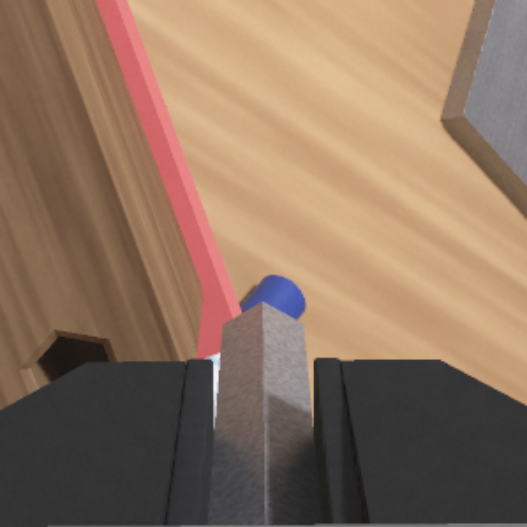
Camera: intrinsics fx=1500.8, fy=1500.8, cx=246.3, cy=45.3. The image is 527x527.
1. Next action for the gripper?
Twist the gripped hex bit 19 deg counterclockwise, as seen from its rear end. Move the gripped hex bit 19.6 mm left and 11.7 mm away from the camera. Then push it straight in.
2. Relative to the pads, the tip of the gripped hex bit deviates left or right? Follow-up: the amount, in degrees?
0 deg
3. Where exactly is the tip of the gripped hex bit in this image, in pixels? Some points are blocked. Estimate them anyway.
(263, 344)
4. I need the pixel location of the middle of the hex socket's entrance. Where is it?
(73, 379)
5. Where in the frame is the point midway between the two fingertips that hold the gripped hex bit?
(264, 428)
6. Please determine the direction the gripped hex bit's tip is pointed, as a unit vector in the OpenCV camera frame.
[0.01, -0.14, 0.99]
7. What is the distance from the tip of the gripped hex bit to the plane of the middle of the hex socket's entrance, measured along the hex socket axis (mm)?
11.3 mm
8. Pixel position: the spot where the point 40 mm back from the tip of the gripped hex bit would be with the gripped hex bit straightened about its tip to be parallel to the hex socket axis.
(264, 515)
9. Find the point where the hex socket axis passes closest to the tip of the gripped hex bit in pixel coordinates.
(60, 417)
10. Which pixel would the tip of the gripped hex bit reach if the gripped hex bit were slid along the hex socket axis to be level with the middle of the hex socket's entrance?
(262, 311)
